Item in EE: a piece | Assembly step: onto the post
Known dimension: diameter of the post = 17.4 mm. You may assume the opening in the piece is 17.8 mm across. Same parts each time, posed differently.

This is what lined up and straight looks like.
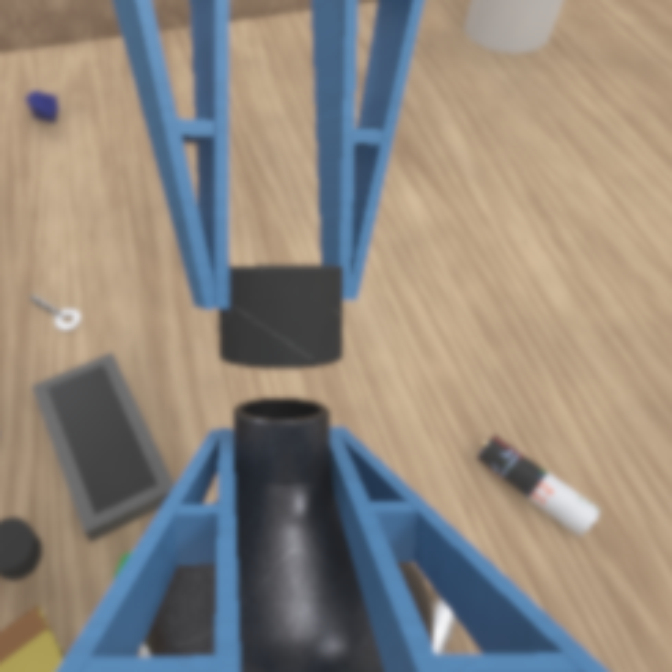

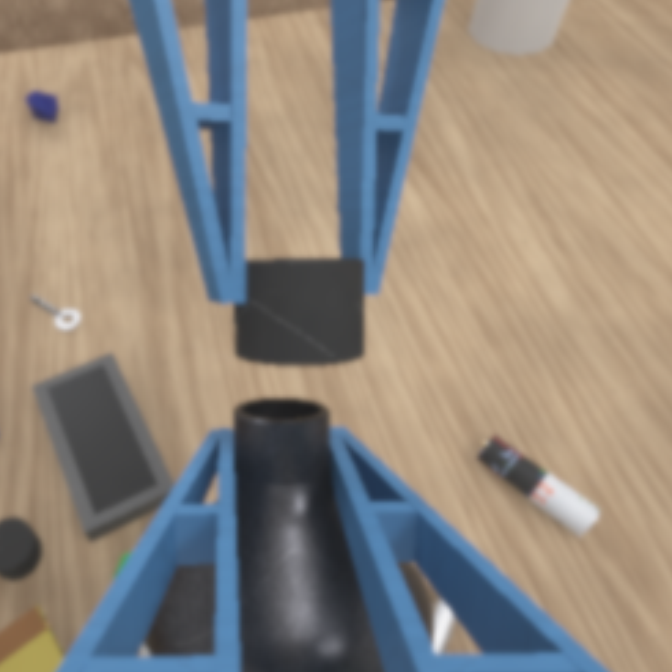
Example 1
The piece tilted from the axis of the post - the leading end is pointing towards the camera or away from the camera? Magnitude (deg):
0°

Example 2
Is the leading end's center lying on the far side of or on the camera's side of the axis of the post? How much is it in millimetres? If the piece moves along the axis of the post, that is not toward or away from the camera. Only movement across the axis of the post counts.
4.9 mm to the camera's side
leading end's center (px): (298, 354)
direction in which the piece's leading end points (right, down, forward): [0.02, 1.00, 0.07]
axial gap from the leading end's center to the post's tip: 10.7 mm
